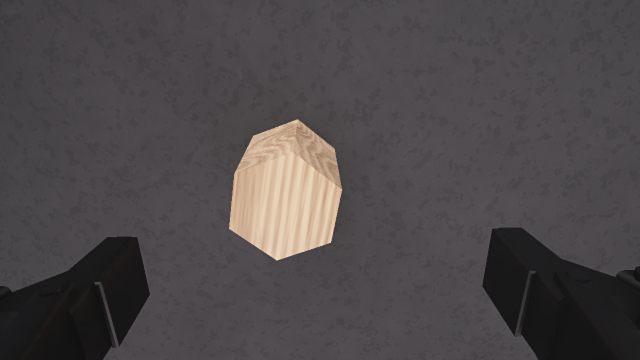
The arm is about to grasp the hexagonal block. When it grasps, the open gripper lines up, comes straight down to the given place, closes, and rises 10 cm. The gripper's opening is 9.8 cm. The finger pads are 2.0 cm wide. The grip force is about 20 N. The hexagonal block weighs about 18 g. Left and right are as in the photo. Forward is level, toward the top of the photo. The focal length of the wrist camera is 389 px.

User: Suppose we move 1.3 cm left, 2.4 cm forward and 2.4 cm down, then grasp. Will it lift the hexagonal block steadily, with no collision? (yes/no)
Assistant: yes
